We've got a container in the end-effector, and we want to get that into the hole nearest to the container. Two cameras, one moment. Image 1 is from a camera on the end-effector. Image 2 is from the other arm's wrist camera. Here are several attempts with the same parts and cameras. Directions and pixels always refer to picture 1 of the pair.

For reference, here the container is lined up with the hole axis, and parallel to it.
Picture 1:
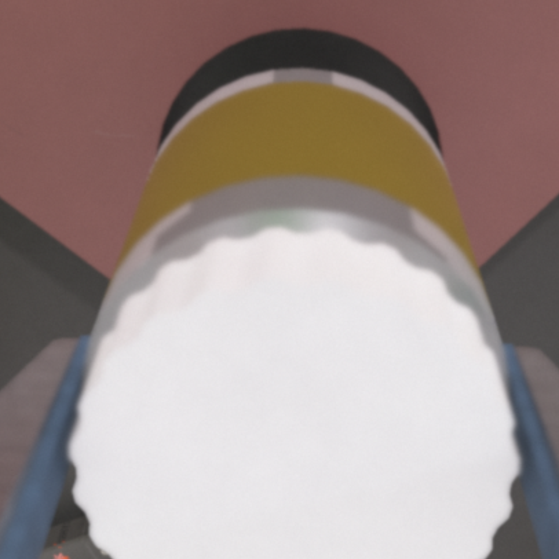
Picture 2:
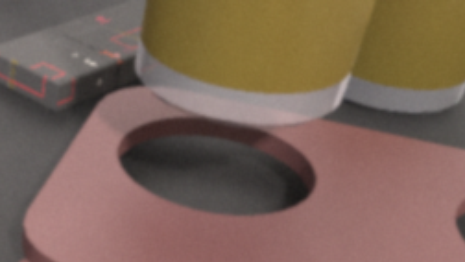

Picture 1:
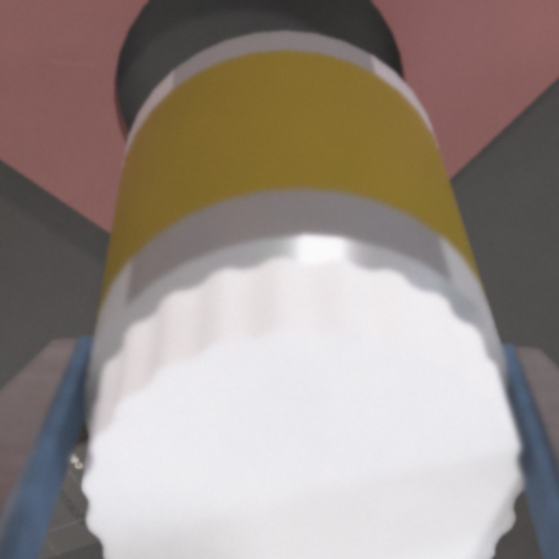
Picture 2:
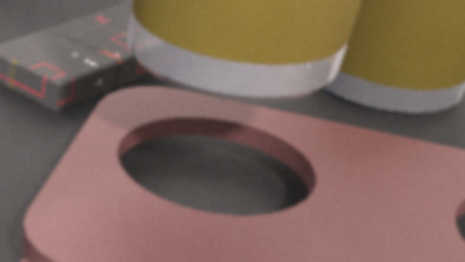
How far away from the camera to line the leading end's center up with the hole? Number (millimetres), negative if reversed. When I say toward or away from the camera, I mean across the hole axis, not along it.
-1.4
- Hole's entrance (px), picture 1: (260, 102)
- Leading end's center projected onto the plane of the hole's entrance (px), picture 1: (276, 109)

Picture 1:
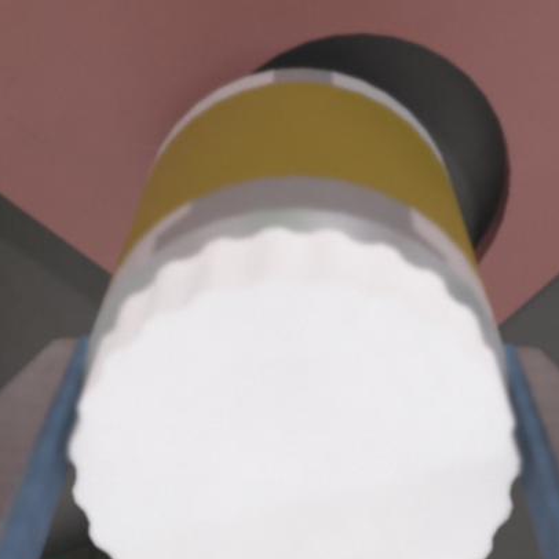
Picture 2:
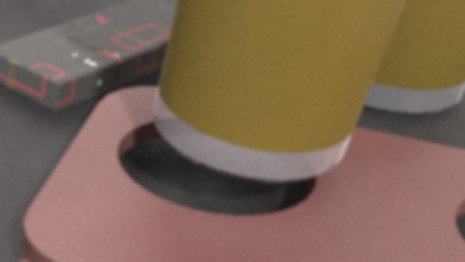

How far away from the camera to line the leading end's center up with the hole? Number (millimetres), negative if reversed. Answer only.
-2.0
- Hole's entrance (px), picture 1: (354, 191)
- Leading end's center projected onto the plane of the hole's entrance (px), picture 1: (298, 207)

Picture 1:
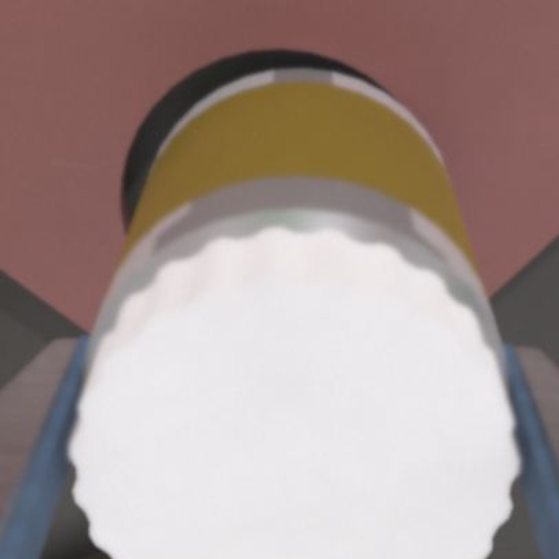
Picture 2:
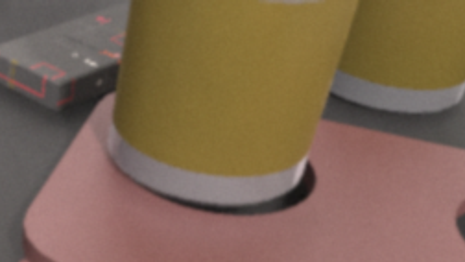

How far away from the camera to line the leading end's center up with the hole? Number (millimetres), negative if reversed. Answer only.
-1.4
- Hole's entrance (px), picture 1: (278, 211)
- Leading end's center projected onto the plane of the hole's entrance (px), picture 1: (298, 219)

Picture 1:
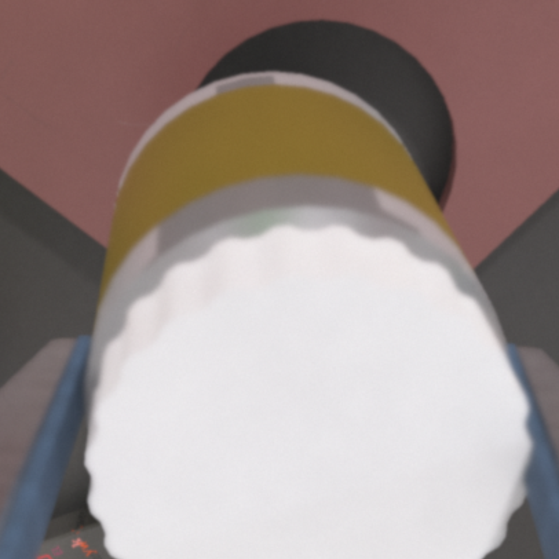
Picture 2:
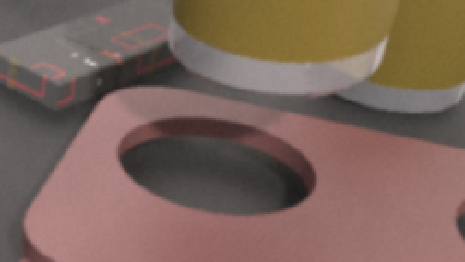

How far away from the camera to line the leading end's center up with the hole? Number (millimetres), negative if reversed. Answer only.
-0.4
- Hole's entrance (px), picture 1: (316, 164)
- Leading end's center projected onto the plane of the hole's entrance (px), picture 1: (271, 168)

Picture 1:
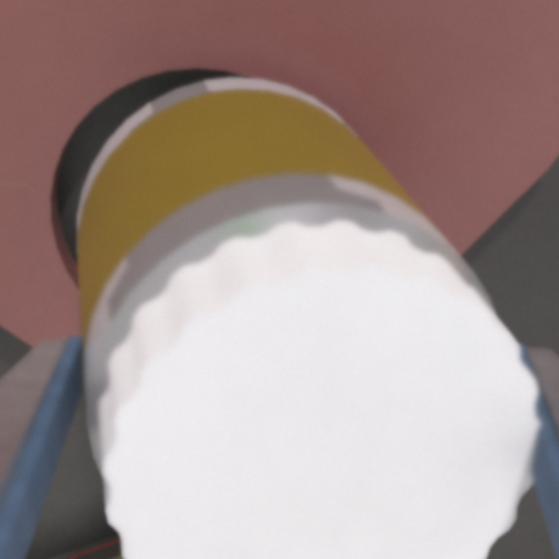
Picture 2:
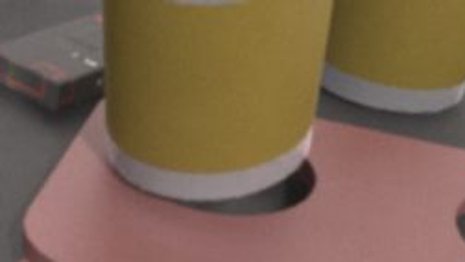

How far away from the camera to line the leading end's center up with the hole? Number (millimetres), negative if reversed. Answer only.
2.2
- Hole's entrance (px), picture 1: (203, 223)
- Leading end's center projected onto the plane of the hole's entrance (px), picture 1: (234, 217)
